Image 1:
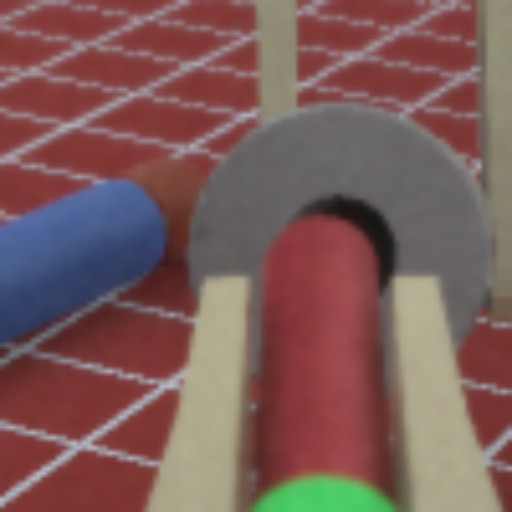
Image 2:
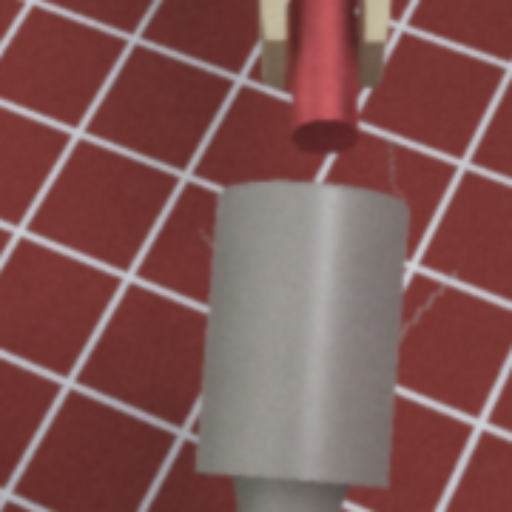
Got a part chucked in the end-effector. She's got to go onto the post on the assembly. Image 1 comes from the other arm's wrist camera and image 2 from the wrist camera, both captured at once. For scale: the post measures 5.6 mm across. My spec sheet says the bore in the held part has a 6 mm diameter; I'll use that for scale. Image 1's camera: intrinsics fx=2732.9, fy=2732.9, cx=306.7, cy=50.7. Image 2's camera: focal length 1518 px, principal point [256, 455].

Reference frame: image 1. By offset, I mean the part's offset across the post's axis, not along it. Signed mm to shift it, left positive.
0.9 mm
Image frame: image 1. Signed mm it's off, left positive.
-0.9 mm
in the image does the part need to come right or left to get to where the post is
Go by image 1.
left
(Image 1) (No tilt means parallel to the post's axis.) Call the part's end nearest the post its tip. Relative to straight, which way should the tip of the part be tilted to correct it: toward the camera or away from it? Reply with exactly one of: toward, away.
away
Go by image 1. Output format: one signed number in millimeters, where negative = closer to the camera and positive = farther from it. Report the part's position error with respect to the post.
1.0
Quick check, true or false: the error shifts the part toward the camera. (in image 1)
False
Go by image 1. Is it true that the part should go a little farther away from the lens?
No
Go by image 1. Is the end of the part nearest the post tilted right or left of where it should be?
left
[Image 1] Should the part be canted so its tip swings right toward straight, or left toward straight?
Right
